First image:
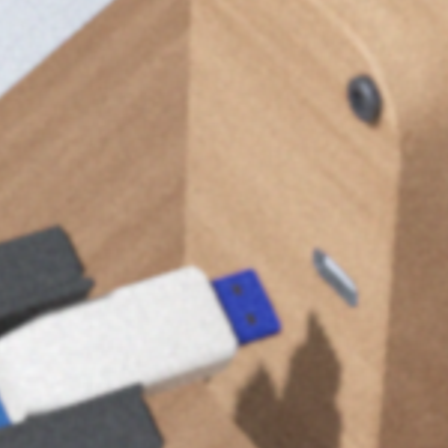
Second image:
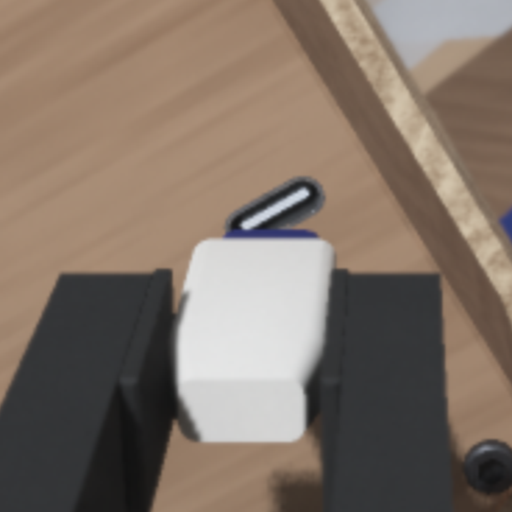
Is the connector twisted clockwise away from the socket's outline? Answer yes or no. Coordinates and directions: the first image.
Yes
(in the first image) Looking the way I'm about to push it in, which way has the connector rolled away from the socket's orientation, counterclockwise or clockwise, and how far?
Clockwise, 30.3°.
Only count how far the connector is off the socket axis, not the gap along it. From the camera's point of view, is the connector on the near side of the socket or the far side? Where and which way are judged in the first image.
The near side.
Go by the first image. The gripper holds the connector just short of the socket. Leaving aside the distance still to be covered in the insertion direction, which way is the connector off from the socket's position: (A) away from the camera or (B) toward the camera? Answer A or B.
B
